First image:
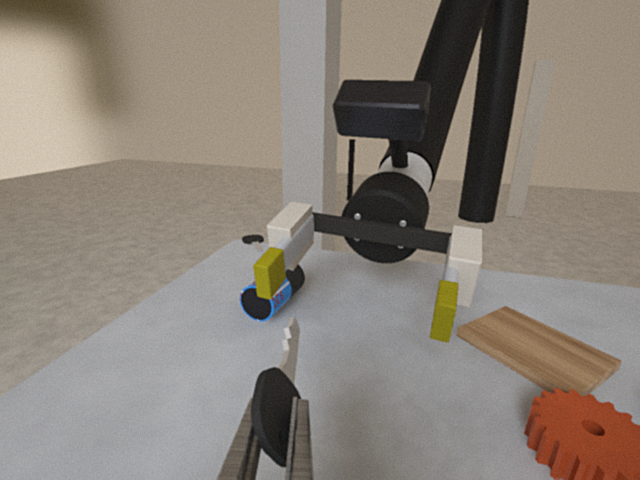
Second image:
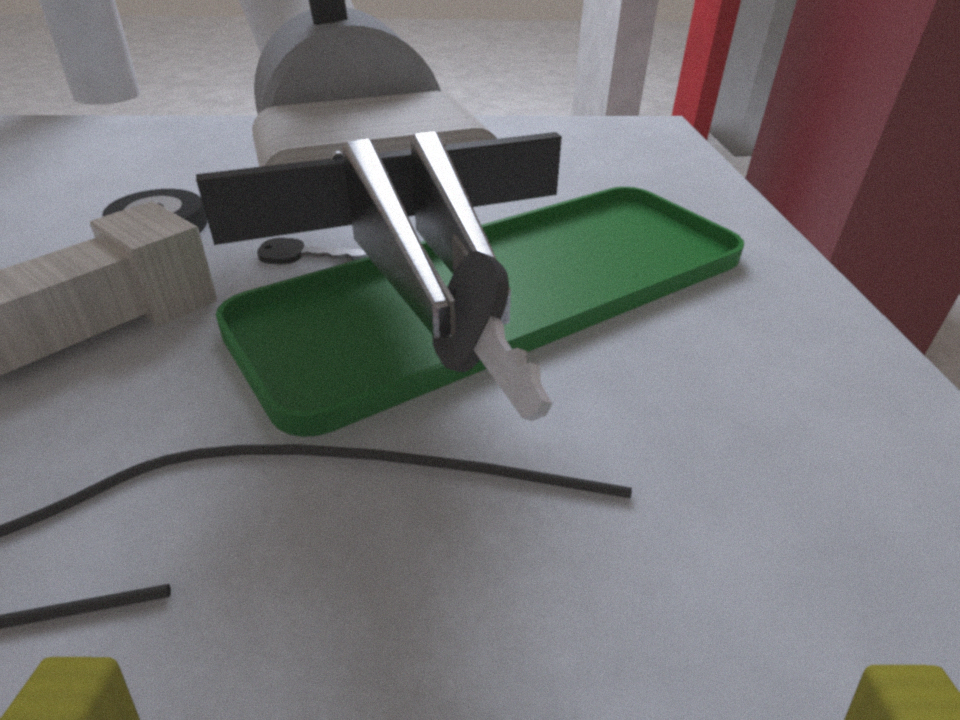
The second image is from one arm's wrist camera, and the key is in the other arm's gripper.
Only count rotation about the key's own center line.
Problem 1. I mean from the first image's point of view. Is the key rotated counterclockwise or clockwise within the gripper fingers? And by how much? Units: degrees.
29.8 degrees counterclockwise
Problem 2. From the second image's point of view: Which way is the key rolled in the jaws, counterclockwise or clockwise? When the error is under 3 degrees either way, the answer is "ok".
Clockwise
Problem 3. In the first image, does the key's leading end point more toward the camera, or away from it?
Away
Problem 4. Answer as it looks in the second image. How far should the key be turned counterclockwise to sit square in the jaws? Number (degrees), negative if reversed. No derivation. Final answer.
29.8
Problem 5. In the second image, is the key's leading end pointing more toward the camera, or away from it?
Toward
